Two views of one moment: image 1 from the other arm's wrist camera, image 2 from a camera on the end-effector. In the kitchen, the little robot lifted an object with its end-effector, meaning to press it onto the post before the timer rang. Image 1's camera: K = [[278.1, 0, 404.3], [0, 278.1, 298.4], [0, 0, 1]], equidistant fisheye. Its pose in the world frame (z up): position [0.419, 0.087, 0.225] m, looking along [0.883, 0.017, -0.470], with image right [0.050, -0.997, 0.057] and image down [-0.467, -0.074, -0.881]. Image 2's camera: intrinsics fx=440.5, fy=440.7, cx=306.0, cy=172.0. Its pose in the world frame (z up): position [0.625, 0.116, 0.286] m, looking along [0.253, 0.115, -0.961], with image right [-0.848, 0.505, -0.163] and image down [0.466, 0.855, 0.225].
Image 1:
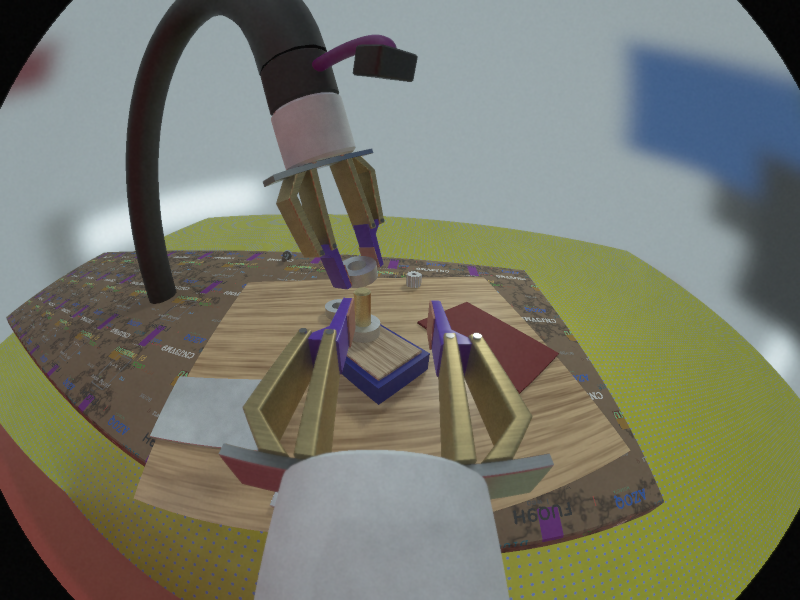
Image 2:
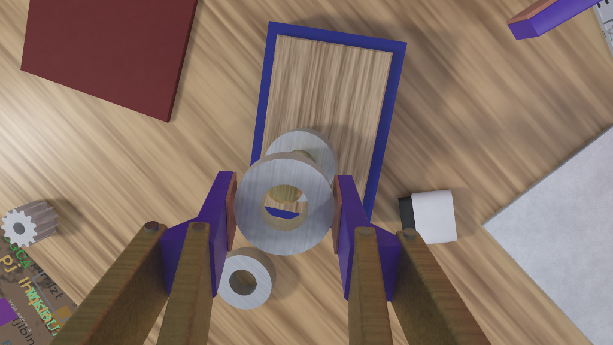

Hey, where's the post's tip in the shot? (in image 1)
x=362, y=290
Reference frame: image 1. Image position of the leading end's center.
x=358, y=277
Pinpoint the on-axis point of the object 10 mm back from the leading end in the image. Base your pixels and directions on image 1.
x=357, y=269
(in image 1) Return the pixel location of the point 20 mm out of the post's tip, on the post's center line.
x=362, y=273
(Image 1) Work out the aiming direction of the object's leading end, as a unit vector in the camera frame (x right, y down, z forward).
[0.05, 0.80, 0.60]
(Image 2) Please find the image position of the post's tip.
x=283, y=185
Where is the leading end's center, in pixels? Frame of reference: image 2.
x=285, y=198
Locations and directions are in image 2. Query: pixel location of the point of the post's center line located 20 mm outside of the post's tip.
x=273, y=197
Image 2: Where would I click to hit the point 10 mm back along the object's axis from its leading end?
x=284, y=204
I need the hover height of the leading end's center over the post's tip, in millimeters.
17.4
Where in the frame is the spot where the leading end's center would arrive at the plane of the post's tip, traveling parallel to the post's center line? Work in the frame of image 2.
x=292, y=187
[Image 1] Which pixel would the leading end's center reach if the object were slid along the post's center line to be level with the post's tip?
x=359, y=291
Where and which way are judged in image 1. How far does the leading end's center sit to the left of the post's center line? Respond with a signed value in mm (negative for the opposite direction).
3.6
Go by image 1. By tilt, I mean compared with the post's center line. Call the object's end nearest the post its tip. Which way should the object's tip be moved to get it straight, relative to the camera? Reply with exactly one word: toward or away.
toward
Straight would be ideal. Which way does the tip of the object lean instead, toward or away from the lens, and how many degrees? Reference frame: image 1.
Away from the lens, 8°
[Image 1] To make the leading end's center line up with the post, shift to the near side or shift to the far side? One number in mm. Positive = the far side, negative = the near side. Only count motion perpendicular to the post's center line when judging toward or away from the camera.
2.9
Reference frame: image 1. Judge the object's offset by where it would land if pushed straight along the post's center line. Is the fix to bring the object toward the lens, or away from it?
Away from the lens, 2.9 mm.
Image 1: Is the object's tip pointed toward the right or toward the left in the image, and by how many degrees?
Toward the right, 7°
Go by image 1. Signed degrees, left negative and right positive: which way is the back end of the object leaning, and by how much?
-7°
